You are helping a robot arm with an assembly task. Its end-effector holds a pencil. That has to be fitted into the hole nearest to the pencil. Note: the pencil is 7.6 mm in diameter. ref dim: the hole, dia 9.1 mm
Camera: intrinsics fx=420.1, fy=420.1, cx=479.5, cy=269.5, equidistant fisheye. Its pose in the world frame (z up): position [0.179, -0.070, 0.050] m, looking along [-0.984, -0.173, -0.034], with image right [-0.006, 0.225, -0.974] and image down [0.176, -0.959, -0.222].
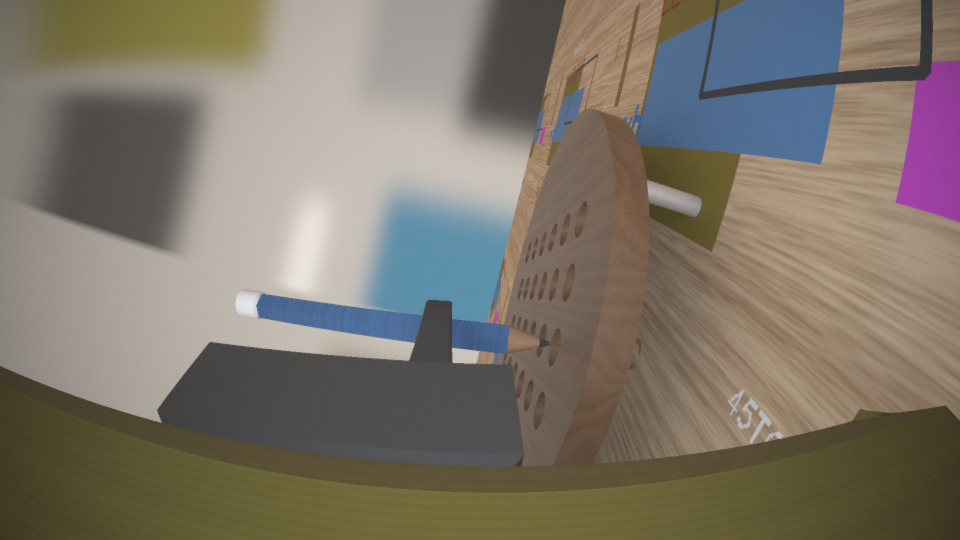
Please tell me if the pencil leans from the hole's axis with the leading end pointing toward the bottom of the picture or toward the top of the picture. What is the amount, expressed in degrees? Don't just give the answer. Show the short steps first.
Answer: Leading end at (549, 343)
50 mm back along its center line: (348, 319)
If it were straight, that would be at (340, 295)
The difference has a component of 21.5 px toward the bottom of the picture
At about 4.1 px/mm, that's 21.5 / 4.1 = 5.2 mm
Its back end leans asin(5.2 / 50) = 6° that way, so its leading end points toward the top of the picture
Final answer: up, 6 degrees
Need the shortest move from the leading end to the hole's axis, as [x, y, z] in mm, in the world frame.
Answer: [0.3, -0.5, 0.0]
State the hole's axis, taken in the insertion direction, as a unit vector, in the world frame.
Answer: [0.00, 0.00, -1.00]
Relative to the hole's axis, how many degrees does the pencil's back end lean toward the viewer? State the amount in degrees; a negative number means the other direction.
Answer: -10
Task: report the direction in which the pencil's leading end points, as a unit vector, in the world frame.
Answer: [0.13, 0.15, -0.98]
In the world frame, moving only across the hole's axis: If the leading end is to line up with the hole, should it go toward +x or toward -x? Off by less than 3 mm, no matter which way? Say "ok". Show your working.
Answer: Move toward the bottom of the picture ≈ 0.6 mm, along [0.31, -0.95, 0.00]
Move away from the viewer ≈ -0.1 mm, along [-0.95, -0.31, 0.00]
x: 0.6 × 0.31 + -0.1 × -0.95 = 0.3 mm
Final answer: ok
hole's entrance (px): (554, 347)
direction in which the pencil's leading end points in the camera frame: [0.99, 0.09, -0.13]
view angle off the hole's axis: 76 degrees
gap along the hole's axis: 1.3 mm
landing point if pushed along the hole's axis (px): (554, 344)
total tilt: 12 degrees
